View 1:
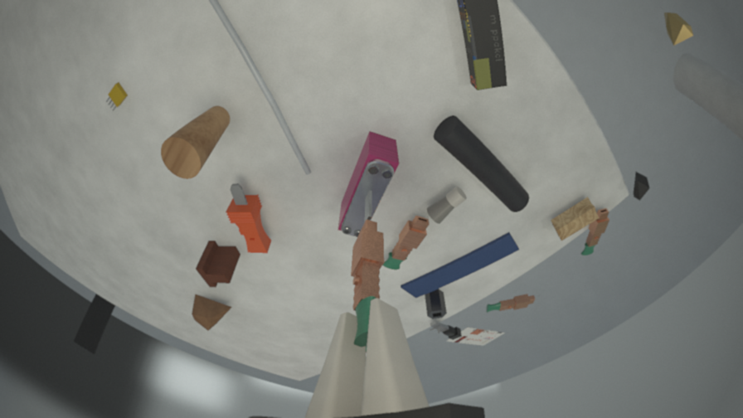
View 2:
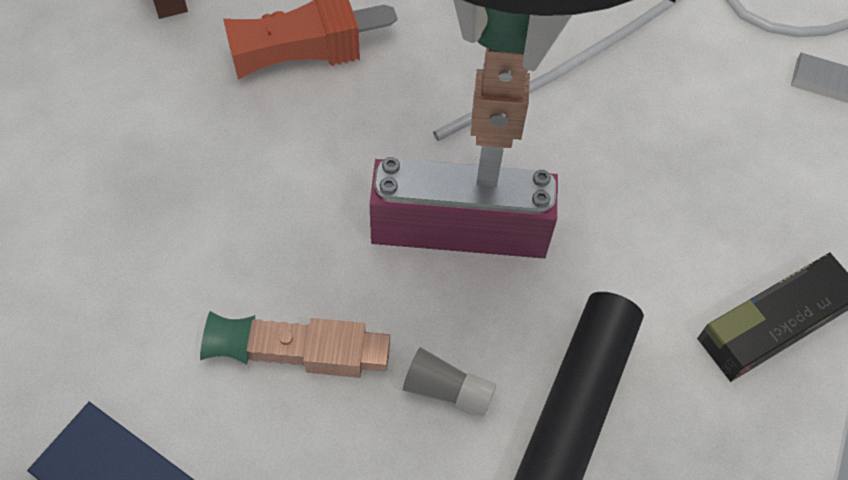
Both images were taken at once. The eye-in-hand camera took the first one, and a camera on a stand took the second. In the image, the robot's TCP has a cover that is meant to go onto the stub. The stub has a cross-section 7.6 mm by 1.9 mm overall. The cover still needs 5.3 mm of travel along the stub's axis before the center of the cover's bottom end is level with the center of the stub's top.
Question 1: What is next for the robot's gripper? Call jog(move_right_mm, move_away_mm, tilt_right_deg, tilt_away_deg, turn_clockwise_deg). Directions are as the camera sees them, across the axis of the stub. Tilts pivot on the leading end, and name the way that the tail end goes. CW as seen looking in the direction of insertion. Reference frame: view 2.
jog(0.0, 0.2, 0, 0, 0)
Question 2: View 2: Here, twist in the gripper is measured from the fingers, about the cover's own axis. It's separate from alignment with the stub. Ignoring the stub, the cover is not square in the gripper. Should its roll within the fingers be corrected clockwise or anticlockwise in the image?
Clockwise
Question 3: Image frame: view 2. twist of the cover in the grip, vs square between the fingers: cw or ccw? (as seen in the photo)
ccw
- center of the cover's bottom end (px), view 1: (368, 227)
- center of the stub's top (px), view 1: (367, 221)
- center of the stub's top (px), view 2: (492, 147)
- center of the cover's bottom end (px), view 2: (494, 139)
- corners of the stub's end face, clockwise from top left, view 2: (481, 144), (503, 145), (503, 150), (481, 148)
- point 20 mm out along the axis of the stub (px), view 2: (498, 113)
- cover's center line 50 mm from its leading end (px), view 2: (509, 42)
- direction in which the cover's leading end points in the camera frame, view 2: [-0.03, 0.47, 0.88]
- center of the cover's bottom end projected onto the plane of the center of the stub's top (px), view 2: (492, 147)
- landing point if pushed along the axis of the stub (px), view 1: (368, 221)
